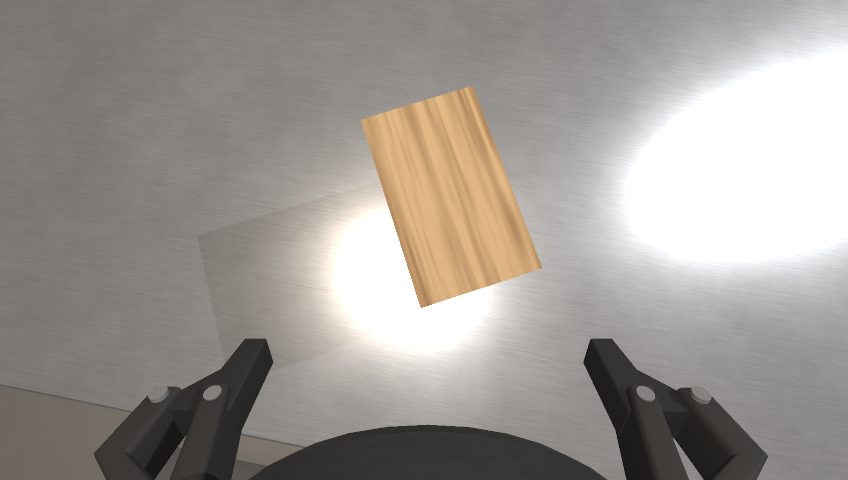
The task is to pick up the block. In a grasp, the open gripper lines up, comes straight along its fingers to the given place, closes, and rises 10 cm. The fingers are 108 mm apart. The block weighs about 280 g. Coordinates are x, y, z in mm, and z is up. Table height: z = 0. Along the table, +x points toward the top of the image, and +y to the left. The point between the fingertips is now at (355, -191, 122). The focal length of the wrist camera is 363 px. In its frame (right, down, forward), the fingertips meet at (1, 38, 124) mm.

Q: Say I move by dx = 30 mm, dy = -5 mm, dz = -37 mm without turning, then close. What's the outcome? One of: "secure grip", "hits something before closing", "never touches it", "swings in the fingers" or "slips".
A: secure grip

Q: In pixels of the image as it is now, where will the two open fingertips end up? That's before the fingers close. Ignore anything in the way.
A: (321, 271) and (558, 271)
